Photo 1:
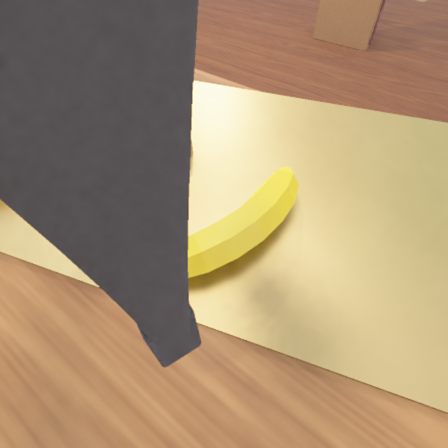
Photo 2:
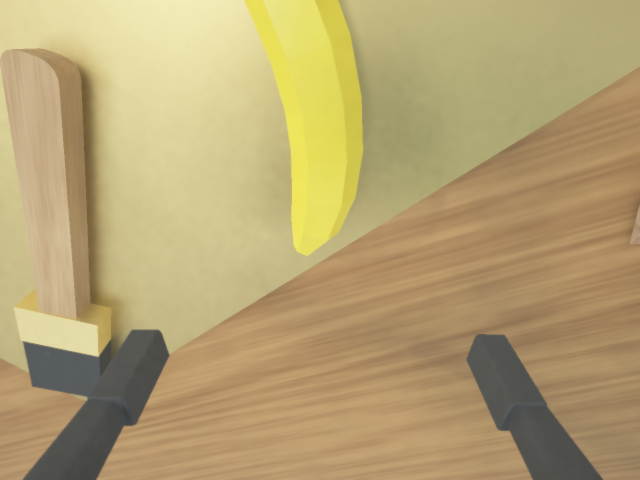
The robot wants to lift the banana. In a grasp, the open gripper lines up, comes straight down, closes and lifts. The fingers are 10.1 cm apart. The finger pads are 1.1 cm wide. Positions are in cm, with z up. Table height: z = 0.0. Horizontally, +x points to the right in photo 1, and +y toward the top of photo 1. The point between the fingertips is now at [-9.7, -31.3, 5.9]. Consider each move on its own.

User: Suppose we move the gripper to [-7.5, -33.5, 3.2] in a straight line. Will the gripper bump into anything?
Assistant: No

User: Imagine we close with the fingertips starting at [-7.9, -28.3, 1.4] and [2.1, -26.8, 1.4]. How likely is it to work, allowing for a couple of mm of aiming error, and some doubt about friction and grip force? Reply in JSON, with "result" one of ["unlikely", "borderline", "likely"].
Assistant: {"result": "unlikely"}

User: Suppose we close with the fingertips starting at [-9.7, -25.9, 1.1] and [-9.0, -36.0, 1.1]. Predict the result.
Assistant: It slips out of the fingers as they lift.
